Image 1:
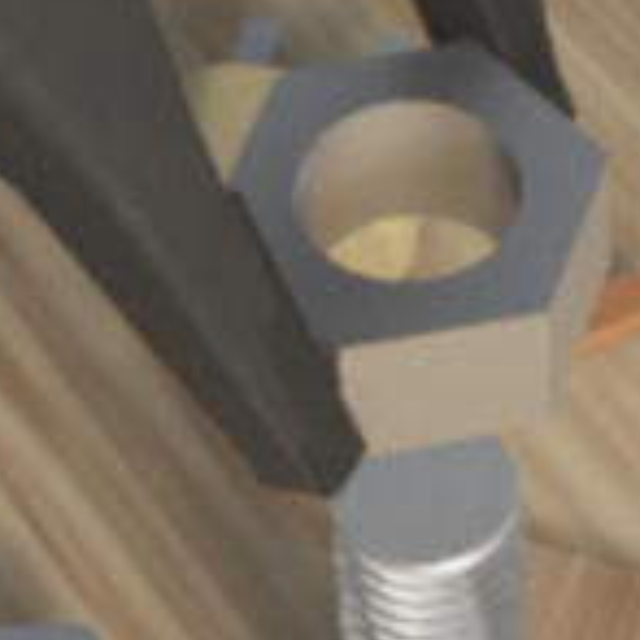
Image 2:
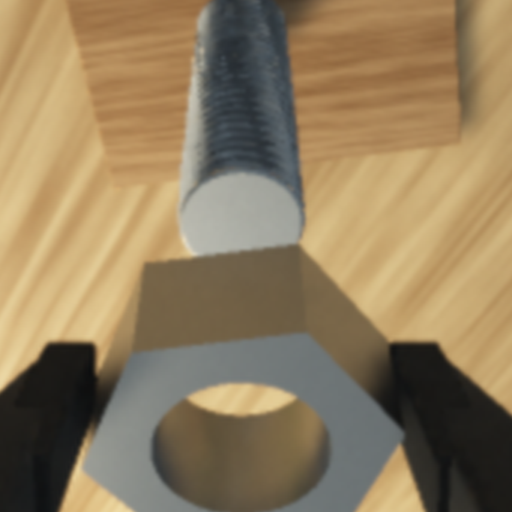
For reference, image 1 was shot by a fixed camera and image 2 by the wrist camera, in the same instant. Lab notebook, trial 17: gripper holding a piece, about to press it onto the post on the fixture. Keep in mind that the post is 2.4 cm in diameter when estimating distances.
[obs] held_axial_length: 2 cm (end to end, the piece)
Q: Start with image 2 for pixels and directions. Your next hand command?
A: It's lined up and straight, so guide it straight on.
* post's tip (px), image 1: [424, 488]
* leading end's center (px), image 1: [414, 303]
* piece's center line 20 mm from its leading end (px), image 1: [408, 191]
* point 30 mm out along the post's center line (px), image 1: [416, 339]
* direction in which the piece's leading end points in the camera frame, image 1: [0.03, 0.67, 0.74]
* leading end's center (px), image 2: [241, 355]
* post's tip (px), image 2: [241, 224]
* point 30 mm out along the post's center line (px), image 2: [241, 326]
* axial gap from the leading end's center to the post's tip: 37 mm
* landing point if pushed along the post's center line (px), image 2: [241, 225]
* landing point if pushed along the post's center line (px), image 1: [425, 488]
